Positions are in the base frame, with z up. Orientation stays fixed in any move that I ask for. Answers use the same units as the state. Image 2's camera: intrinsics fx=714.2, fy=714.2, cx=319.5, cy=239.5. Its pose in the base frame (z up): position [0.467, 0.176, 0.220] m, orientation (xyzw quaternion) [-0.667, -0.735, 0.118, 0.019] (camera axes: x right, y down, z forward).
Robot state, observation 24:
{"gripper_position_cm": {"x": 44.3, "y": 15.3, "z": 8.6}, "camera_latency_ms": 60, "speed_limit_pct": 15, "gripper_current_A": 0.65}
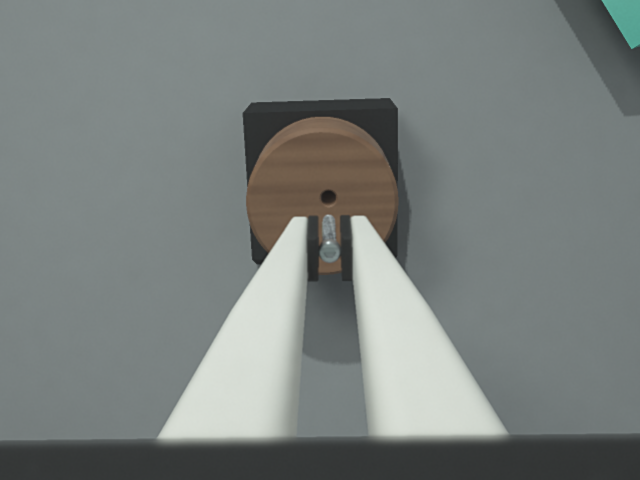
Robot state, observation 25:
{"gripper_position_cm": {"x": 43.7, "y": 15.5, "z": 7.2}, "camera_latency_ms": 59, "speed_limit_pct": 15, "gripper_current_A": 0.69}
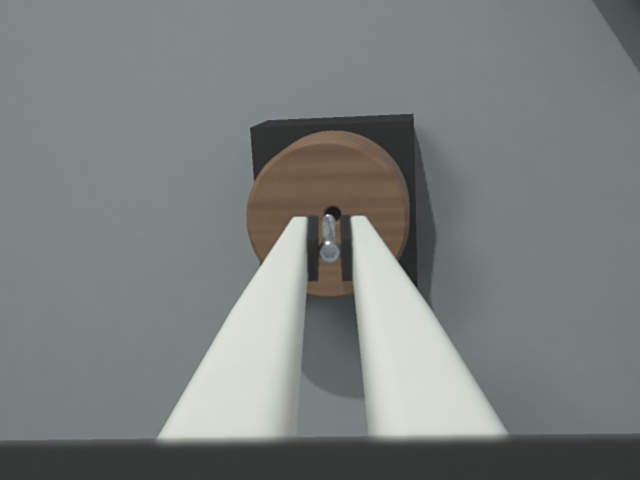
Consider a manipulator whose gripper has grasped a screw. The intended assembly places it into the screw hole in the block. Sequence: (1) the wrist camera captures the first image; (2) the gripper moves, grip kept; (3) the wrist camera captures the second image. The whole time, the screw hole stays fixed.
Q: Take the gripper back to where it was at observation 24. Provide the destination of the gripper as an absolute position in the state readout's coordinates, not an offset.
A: {"x": 44.3, "y": 15.3, "z": 8.6}
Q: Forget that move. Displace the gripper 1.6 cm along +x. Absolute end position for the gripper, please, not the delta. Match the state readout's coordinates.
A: {"x": 45.3, "y": 15.5, "z": 7.2}
